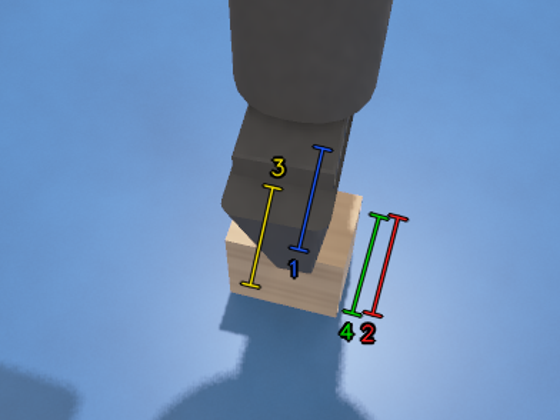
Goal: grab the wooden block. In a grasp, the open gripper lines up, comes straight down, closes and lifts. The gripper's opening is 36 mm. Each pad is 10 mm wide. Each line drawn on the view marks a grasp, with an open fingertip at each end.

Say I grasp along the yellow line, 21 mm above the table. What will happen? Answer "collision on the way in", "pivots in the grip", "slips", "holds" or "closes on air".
holds
